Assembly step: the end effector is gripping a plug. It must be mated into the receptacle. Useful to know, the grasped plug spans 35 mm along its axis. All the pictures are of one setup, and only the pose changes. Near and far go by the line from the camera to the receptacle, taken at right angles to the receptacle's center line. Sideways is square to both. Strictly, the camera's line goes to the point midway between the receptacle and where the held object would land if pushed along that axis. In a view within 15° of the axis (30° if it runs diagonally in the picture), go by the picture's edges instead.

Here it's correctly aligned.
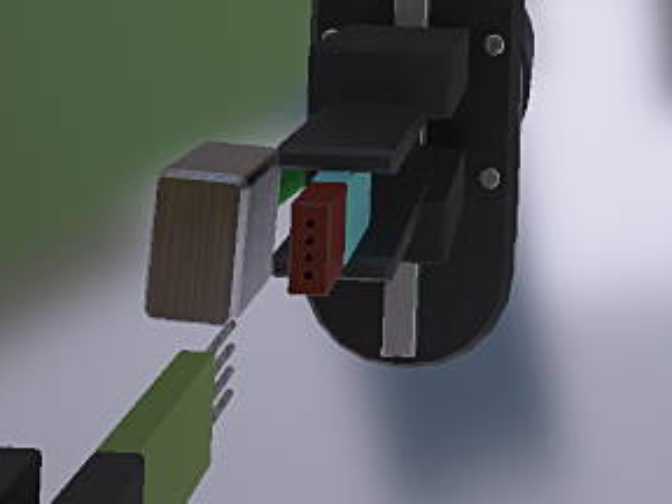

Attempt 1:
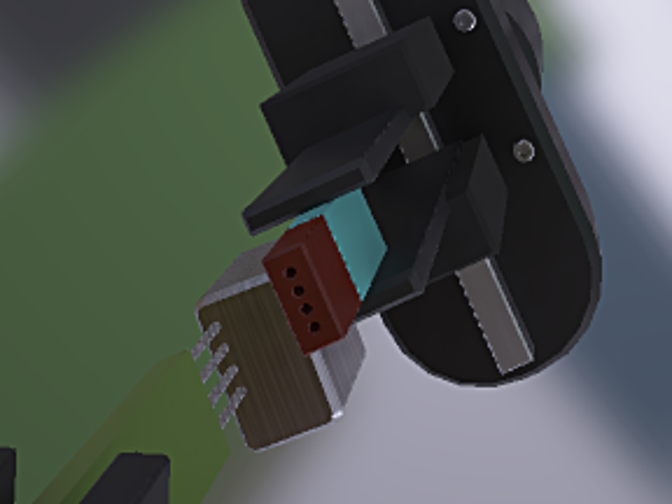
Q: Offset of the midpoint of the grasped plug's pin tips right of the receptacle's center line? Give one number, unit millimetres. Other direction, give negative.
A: -3
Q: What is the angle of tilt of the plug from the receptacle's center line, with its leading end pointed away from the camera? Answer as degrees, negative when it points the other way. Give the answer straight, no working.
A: 0.2
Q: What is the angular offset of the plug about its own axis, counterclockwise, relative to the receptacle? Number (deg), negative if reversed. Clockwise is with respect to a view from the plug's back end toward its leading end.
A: -1.6
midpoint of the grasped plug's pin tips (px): (228, 358)

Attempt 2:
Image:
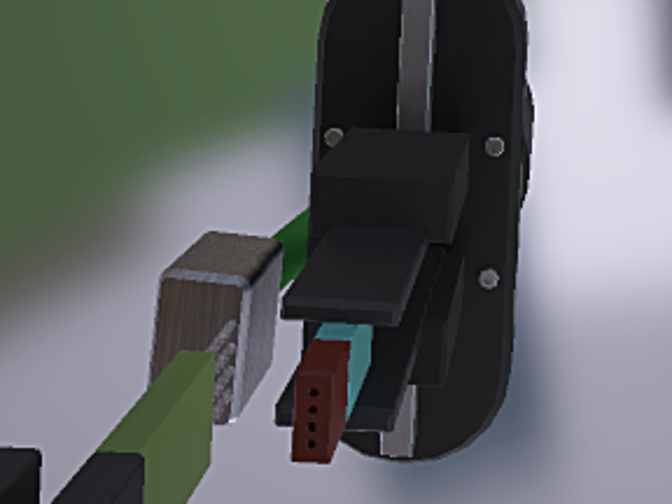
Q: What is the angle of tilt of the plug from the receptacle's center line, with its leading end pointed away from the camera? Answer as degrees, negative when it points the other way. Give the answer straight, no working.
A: 0.0
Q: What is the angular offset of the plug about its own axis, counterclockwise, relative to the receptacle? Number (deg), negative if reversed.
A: 0.8
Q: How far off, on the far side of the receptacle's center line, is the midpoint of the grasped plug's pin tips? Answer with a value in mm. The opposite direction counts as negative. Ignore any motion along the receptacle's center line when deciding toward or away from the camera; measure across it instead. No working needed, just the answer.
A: -23
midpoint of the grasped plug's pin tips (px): (230, 358)

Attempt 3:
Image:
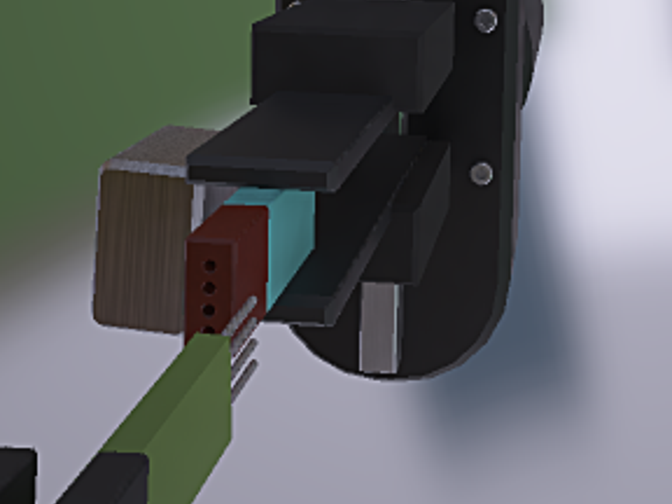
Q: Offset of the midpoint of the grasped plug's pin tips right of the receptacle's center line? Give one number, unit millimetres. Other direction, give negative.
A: 6
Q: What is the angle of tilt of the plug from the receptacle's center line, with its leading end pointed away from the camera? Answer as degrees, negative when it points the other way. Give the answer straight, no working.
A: -4.9
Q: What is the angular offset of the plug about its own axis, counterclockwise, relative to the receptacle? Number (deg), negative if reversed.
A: 0.0
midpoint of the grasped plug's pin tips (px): (253, 331)
